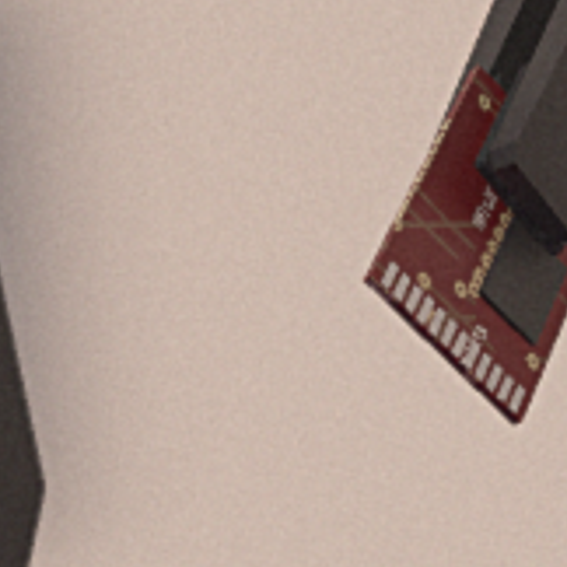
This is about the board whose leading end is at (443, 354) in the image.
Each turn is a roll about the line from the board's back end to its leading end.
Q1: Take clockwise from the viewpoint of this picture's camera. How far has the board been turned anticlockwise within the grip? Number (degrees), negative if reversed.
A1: 6
